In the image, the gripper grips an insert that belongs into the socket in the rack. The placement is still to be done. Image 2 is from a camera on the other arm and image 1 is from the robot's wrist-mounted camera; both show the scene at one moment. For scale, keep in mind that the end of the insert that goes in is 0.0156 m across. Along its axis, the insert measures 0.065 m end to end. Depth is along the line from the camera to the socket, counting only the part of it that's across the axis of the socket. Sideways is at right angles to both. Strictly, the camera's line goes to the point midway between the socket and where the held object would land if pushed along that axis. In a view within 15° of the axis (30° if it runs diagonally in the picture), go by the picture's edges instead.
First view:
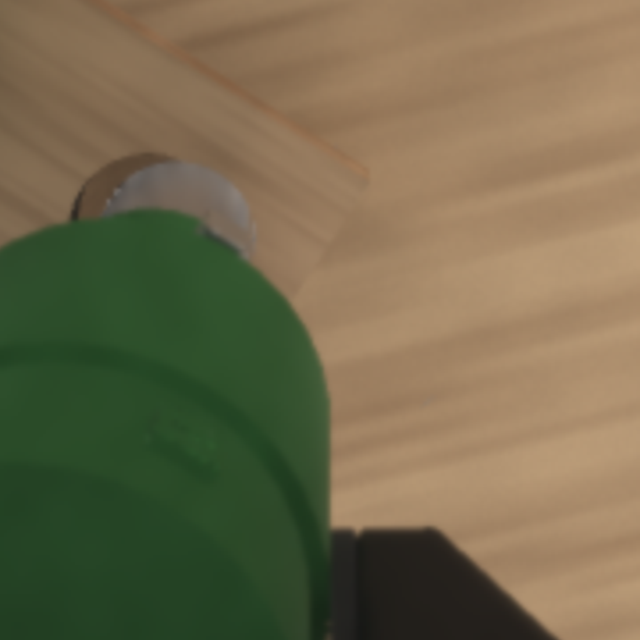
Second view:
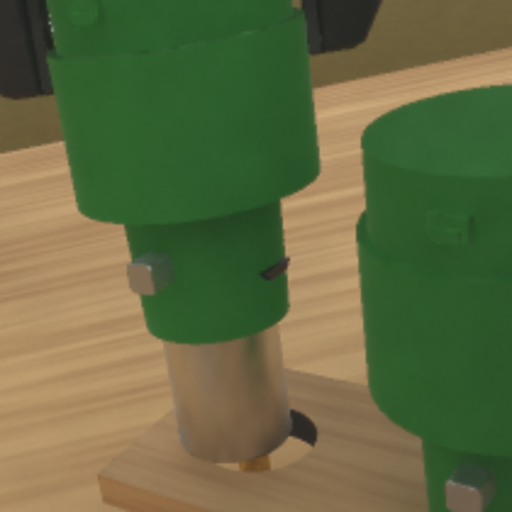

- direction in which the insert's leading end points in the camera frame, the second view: [0.16, 0.91, 0.37]
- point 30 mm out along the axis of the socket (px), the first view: [86, 348]
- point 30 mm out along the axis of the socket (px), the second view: [231, 238]
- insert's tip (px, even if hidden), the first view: [178, 234]
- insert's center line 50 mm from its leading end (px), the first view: [75, 548]
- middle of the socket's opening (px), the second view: [259, 437]
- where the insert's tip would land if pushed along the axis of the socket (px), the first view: [179, 232]
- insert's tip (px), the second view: [236, 435]

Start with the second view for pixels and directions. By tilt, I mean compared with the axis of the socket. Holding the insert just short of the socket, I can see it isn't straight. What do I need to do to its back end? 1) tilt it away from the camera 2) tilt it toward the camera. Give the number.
2

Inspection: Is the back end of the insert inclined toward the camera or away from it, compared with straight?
The back end is inclined 5° away from the camera.
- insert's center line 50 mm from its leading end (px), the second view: [180, 73]
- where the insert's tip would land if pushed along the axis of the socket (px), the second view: [236, 439]
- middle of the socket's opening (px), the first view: [147, 232]

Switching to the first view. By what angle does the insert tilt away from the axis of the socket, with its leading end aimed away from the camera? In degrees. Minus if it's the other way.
-4

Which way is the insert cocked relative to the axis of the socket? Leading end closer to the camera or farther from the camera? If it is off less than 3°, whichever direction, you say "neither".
closer
